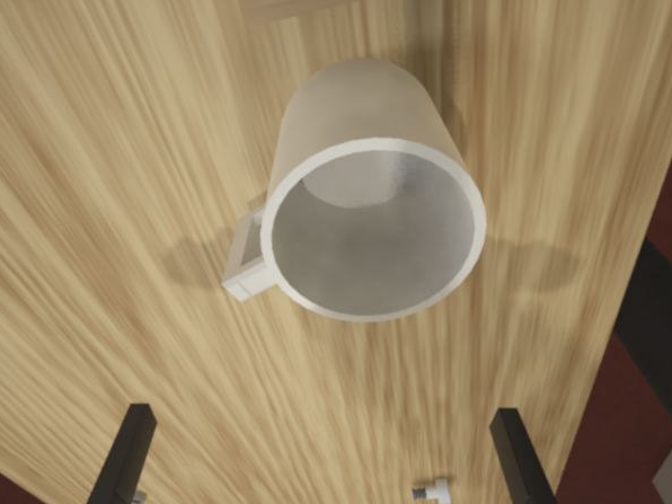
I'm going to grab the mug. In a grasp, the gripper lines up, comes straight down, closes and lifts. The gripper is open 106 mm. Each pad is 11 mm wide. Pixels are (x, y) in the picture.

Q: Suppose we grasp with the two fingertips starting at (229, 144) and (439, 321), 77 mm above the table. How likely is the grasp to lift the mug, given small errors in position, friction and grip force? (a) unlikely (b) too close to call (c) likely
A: c
